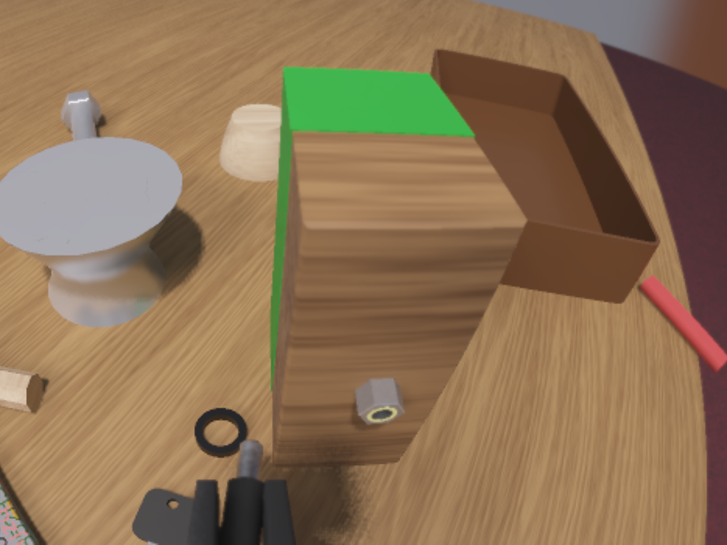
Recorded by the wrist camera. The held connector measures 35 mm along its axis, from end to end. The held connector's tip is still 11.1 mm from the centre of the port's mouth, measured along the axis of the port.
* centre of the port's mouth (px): (382, 414)
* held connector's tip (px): (252, 442)
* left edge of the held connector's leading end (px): (244, 442)
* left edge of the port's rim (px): (370, 416)
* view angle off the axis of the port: 64°
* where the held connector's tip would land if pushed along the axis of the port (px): (253, 403)
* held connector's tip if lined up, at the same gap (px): (387, 451)
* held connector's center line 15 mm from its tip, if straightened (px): (250, 500)
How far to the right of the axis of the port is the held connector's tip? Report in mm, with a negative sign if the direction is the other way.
-32.9
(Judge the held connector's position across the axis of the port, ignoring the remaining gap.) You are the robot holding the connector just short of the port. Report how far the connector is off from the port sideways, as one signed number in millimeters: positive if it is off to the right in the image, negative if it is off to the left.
-32.9 mm
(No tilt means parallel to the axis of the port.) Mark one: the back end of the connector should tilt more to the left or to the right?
right
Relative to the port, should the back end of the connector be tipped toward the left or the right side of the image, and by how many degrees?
Toward the right side, 5 degrees
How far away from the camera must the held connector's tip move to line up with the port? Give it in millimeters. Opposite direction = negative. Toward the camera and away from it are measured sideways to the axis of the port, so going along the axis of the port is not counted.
13.1
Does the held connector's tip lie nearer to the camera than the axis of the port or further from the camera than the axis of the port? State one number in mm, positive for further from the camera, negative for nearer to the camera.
-13.1
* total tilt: 5°
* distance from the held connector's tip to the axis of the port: 35.4 mm
